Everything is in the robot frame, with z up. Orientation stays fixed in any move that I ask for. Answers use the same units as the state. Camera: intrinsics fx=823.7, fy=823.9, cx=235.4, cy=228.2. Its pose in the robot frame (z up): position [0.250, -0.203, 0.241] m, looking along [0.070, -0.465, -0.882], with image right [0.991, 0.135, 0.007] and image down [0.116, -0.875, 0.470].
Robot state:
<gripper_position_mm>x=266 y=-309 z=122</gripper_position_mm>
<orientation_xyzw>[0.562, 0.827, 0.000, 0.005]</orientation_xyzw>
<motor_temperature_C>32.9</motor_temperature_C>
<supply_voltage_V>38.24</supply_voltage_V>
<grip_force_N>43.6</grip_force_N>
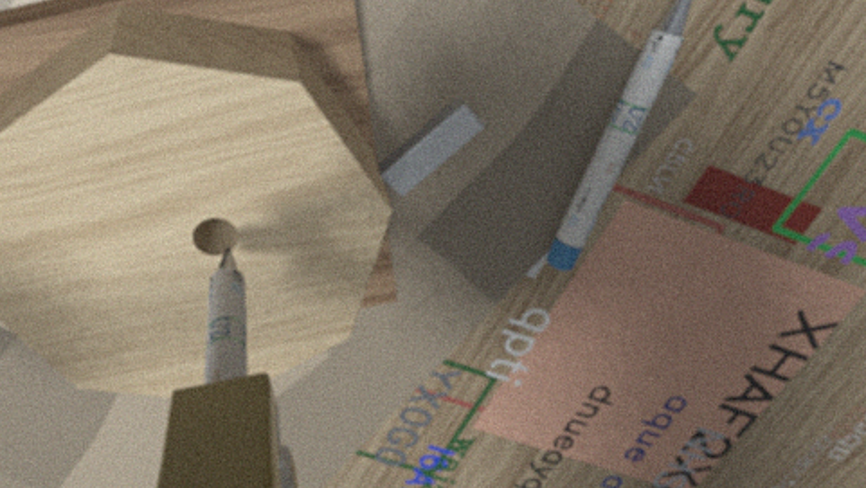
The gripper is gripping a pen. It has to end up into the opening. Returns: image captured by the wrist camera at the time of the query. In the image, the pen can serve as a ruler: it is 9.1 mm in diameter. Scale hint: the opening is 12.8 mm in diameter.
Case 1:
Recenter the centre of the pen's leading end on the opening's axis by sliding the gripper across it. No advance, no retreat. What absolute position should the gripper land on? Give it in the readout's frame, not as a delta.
x=263 y=-310 z=122

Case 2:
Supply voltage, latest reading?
38.24 V
